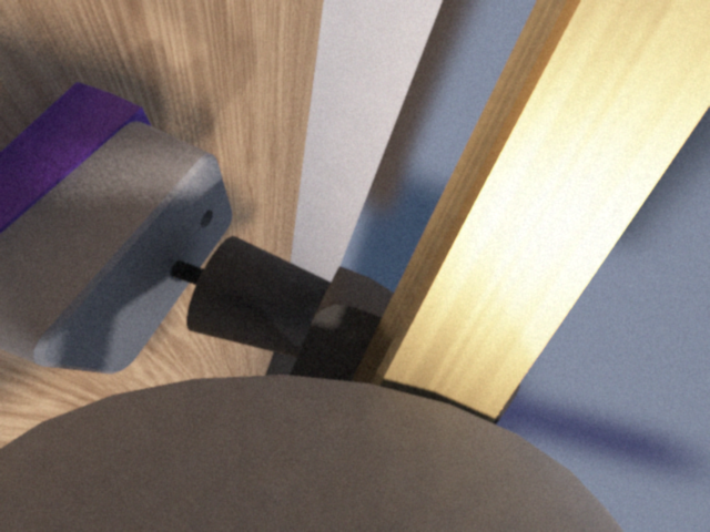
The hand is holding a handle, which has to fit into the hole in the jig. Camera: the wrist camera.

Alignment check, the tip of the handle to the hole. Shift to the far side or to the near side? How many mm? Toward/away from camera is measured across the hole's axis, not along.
Far side, 5.4 mm

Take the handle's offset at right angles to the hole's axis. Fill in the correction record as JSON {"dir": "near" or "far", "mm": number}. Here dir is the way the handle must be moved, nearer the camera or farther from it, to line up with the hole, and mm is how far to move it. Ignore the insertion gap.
{"dir": "far", "mm": 5.4}

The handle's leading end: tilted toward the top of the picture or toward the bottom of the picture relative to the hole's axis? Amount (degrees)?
Down, 3°

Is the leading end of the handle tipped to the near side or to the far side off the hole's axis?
Near side

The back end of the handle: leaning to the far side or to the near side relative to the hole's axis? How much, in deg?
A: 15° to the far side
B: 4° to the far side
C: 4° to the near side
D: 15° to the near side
B
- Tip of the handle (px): (175, 268)
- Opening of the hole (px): (206, 218)
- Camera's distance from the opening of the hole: 11.3 cm
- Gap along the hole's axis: 1.4 mm
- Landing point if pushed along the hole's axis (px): (171, 266)
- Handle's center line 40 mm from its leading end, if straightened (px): (293, 319)
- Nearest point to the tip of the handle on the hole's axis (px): (210, 220)
